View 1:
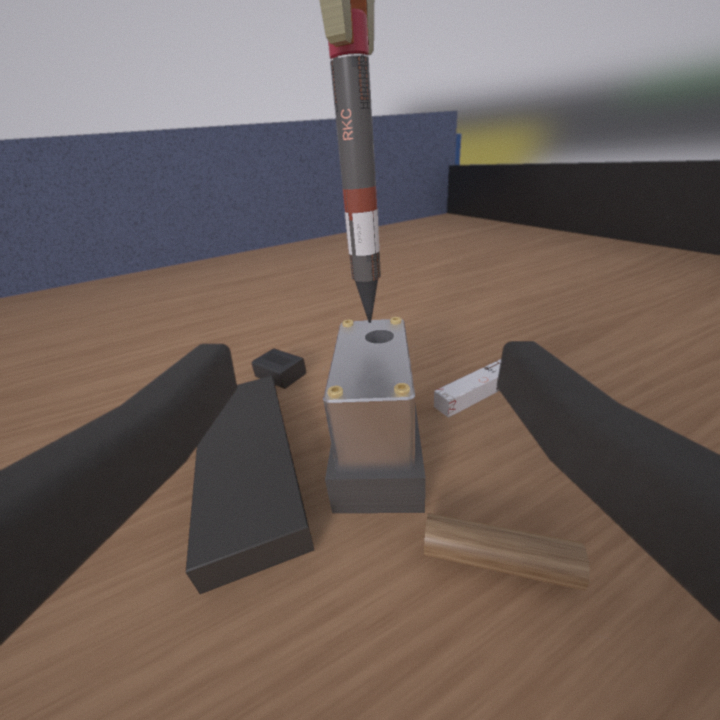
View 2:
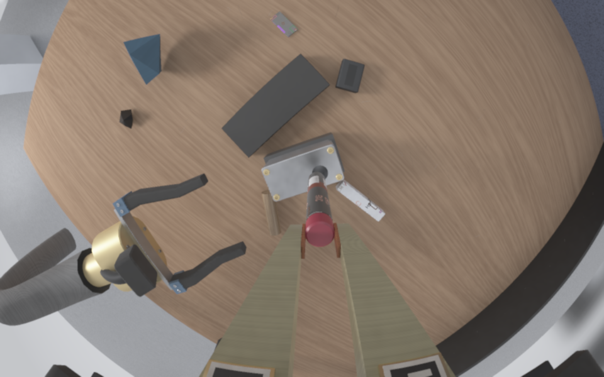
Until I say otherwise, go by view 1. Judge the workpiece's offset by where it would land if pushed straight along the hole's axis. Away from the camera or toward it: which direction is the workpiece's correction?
Away from the camera.
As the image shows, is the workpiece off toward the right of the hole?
No
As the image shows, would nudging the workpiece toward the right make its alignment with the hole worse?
No
